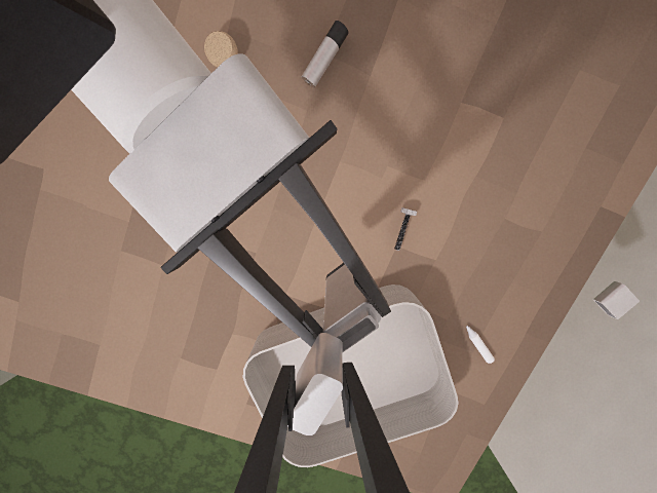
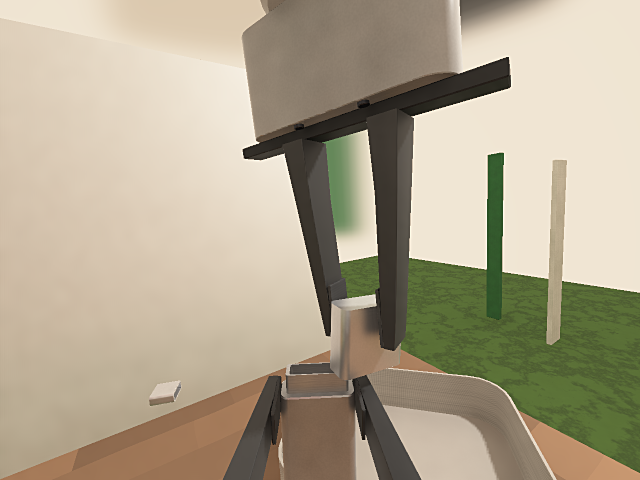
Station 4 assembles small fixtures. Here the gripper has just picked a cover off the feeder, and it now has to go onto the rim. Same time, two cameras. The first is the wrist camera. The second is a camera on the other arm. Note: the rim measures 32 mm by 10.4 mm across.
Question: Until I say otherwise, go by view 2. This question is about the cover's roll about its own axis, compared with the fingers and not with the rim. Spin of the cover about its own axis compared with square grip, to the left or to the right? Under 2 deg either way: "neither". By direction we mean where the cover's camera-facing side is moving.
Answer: left

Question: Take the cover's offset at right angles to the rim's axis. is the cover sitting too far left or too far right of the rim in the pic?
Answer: too far right

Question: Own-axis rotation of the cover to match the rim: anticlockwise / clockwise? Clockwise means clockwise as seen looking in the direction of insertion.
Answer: clockwise

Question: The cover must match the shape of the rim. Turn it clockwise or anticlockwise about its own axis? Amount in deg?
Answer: clockwise, 25 deg

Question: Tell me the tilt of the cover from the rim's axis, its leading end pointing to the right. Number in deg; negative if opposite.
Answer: -3

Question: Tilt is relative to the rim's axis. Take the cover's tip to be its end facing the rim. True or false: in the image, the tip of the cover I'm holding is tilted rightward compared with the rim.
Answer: False

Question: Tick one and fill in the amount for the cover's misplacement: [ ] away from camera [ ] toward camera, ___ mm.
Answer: Away from camera, 2.0 mm

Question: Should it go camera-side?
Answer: Yes.
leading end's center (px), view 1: (319, 359)
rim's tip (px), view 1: (353, 335)
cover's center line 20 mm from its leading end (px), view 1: (316, 384)
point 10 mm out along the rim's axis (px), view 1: (354, 345)
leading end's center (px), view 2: (365, 364)
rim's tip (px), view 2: (316, 368)
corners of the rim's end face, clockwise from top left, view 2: (287, 364), (346, 361), (348, 372), (285, 375)
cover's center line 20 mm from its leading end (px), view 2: (366, 328)
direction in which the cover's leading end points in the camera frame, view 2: [-0.02, 0.99, 0.10]
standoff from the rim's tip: 1.0 mm
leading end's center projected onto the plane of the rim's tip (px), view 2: (365, 366)
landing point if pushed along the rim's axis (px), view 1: (319, 358)
